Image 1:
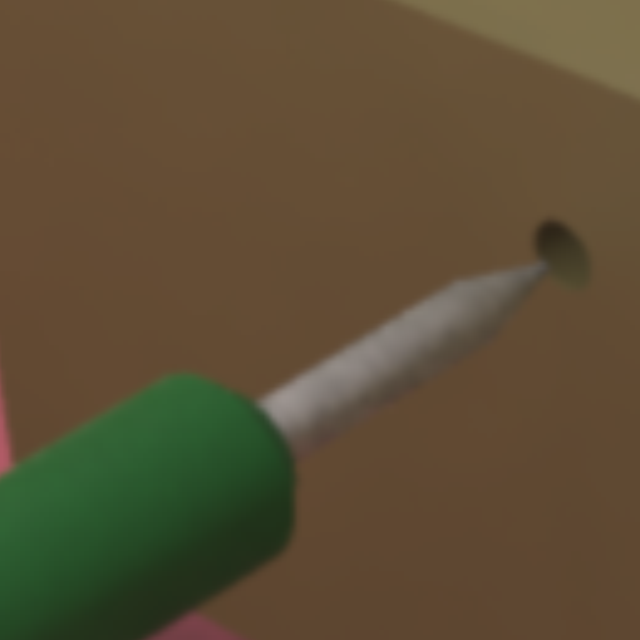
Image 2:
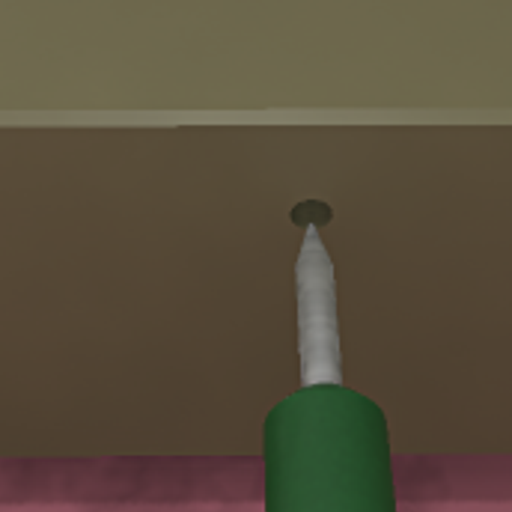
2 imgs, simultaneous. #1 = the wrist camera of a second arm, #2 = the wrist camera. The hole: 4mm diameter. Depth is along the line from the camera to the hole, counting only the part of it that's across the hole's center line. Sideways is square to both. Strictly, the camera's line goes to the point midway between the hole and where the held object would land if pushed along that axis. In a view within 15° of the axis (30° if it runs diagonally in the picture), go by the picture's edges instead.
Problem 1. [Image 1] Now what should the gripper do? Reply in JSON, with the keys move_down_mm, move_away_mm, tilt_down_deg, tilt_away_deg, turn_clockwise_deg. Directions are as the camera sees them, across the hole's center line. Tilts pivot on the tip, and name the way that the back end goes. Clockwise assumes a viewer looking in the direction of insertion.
{"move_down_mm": -0.1, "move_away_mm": -0.2, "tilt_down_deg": 0, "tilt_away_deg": 0, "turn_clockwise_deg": 0}
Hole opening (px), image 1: (562, 255)
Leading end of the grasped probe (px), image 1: (546, 267)
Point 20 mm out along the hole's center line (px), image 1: (262, 440)
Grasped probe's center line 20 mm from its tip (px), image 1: (243, 453)
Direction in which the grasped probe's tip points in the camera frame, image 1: [0.56, -0.38, 0.73]
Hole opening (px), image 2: (311, 214)
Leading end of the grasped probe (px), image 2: (311, 225)
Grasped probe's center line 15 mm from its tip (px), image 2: (320, 360)
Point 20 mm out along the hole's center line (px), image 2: (324, 398)
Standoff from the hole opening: 1.1 mm
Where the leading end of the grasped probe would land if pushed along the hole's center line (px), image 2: (310, 215)
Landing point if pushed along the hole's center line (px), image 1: (561, 257)
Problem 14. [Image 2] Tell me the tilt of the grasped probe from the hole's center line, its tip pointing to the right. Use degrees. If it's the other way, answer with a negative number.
0
